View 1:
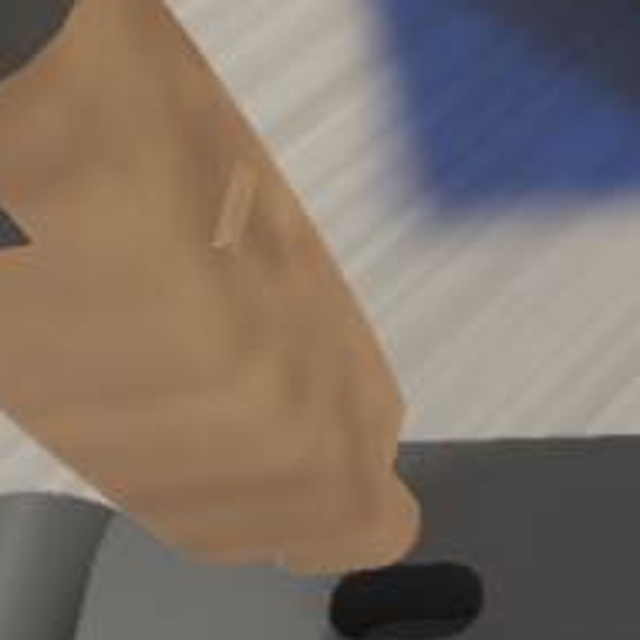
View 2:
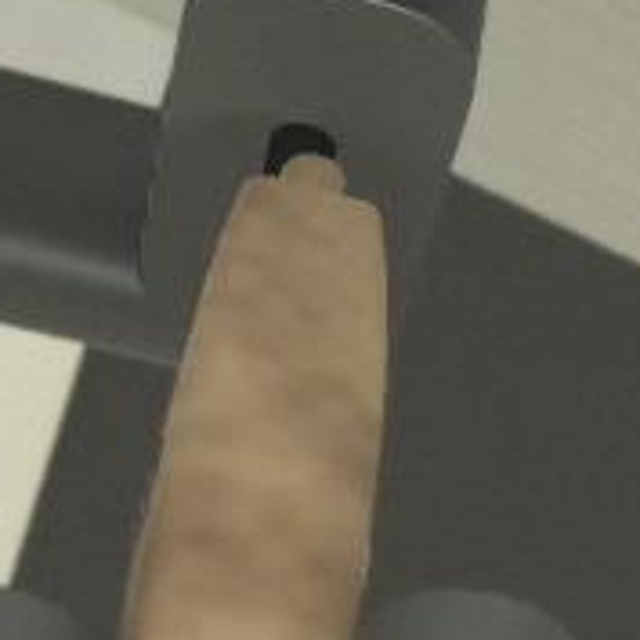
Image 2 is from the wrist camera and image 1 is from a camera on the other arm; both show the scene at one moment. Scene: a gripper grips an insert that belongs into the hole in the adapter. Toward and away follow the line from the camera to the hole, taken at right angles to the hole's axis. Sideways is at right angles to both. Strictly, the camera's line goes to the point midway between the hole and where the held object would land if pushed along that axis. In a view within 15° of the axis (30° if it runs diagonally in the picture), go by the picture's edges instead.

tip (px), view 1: (351,537)
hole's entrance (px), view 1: (406,601)
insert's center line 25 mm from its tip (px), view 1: (40,169)
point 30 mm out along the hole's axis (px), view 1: (220,161)
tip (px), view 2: (306,198)
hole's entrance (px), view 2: (298,162)
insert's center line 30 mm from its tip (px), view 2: (252,534)
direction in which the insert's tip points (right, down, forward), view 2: [-0.06, -0.63, 0.77]
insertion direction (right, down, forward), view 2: [0.02, -0.78, 0.63]
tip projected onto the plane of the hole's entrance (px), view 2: (316,148)
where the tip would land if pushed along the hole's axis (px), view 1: (373,586)

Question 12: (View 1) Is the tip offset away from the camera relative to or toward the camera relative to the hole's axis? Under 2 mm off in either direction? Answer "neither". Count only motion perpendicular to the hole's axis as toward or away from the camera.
neither

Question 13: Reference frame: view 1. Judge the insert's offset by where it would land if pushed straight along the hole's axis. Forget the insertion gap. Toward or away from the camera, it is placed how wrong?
Too far away from the camera

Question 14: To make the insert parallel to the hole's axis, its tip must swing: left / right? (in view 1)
left

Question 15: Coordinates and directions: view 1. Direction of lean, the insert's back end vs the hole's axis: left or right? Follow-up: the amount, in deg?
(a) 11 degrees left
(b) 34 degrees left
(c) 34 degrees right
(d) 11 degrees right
a

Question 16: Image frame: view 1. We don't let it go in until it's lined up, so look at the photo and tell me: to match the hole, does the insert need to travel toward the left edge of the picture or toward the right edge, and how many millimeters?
Toward the right edge, 1.1 mm

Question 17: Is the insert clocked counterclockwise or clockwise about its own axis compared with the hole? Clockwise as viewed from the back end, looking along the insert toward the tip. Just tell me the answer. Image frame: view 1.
clockwise

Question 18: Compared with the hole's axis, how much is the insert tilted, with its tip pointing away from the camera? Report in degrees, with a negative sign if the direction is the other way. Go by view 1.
-6

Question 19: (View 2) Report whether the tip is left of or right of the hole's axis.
right

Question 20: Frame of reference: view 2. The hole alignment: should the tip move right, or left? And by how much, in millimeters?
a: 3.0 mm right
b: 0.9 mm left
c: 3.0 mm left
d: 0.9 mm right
b

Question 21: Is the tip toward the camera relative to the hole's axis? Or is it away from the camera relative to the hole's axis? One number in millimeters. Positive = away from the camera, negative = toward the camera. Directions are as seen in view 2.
-1.6

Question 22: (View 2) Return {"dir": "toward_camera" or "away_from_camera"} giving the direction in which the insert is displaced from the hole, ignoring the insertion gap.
{"dir": "toward_camera"}
